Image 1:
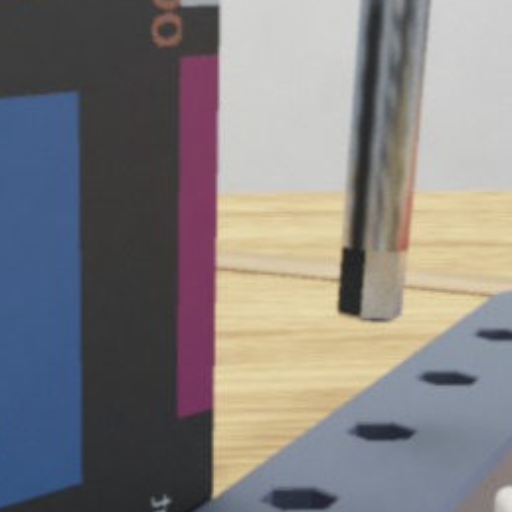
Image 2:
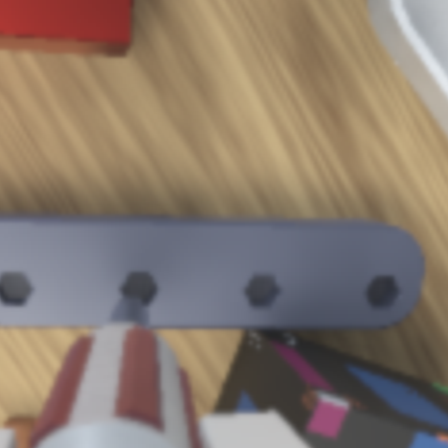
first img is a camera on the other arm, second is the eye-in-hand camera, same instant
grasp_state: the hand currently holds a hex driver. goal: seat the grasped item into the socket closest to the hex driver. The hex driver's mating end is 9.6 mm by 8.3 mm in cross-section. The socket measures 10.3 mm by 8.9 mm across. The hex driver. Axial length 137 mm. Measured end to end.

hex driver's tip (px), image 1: [369, 317]
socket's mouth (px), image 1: [380, 431]
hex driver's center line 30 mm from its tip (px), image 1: [386, 101]
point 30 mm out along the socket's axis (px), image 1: [390, 220]
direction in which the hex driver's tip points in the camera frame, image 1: [-0.06, 0.96, 0.27]
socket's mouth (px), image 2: [139, 290]
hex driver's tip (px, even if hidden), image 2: [130, 313]
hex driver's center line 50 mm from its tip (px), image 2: [126, 353]
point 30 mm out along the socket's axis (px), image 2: [146, 310]
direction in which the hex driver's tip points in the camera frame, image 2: [-0.01, -0.29, 0.96]
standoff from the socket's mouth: 15.5 mm
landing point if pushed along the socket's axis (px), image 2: [128, 303]
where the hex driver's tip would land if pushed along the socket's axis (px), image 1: [364, 422]

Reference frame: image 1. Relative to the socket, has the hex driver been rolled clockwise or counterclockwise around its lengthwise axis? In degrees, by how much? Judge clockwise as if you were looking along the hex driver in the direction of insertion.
counterclockwise, 4°

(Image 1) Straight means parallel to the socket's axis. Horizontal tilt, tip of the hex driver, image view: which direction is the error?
Left

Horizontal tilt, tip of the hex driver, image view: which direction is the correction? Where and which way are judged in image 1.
Right

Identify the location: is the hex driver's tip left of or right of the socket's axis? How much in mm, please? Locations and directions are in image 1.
left, 2.4 mm

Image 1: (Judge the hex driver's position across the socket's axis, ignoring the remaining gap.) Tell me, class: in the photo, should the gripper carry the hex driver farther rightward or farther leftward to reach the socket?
It should carry it farther rightward.

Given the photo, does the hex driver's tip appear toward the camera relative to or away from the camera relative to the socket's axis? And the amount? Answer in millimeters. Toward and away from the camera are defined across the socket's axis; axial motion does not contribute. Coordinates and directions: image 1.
away, 4.0 mm

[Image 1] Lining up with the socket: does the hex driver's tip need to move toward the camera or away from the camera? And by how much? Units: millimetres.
toward, 4.0 mm

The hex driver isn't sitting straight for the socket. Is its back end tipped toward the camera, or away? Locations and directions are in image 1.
Away

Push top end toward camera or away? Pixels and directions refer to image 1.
toward
